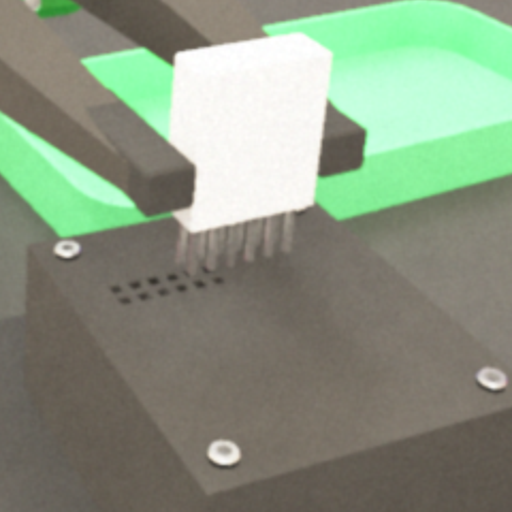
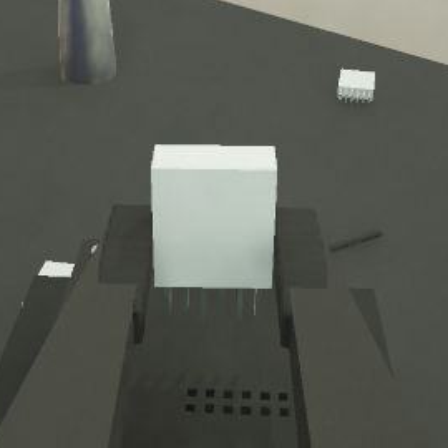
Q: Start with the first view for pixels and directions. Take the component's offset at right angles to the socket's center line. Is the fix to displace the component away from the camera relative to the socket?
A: Yes
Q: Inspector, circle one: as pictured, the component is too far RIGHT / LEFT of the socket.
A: Right
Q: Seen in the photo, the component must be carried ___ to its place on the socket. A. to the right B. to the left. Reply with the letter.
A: B
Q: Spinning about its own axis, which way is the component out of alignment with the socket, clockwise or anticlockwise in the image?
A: It's out anticlockwise.
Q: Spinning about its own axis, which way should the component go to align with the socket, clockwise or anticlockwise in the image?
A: It should go clockwise.
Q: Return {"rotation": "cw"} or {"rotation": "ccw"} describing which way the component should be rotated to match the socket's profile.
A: {"rotation": "cw"}
